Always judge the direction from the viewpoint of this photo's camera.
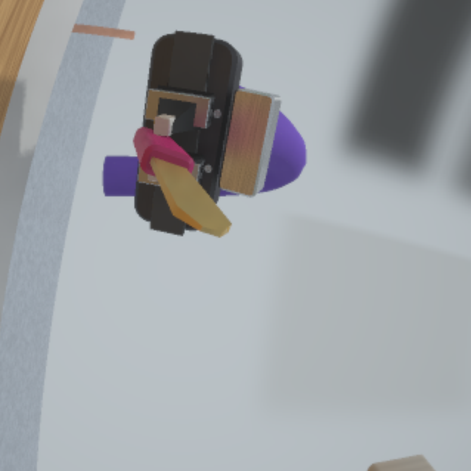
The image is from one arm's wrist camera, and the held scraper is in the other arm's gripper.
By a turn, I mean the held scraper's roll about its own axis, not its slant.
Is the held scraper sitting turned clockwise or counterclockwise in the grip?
Clockwise

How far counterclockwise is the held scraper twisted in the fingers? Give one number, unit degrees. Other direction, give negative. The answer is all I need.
-14

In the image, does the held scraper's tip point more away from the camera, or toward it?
Toward
